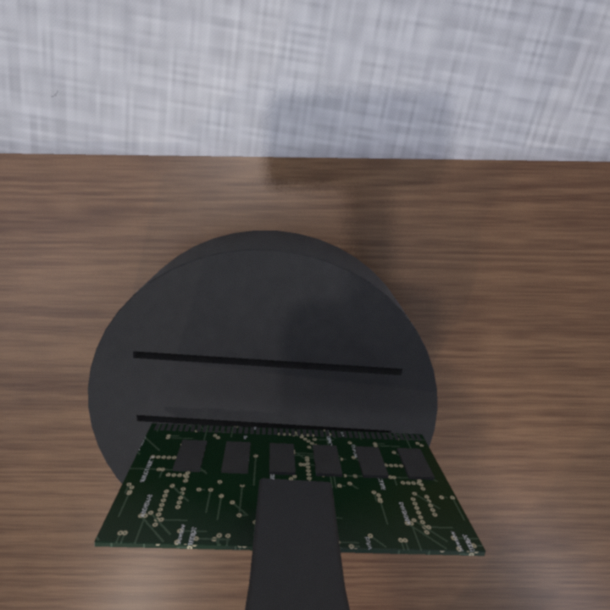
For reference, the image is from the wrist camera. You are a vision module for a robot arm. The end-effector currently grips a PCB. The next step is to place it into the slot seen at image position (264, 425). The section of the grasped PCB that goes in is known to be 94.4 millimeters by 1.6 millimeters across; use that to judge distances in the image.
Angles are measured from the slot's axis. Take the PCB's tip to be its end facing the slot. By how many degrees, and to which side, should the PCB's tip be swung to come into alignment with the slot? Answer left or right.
2 degrees, right
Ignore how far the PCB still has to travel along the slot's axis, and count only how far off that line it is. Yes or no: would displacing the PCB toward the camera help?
No
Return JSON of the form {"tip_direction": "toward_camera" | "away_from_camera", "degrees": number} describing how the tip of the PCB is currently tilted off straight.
{"tip_direction": "away_from_camera", "degrees": 3}
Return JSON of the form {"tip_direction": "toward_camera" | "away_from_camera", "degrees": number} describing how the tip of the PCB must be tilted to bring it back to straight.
{"tip_direction": "toward_camera", "degrees": 3}
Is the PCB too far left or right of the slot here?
right
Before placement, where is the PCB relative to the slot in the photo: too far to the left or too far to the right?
It's too far to the right.
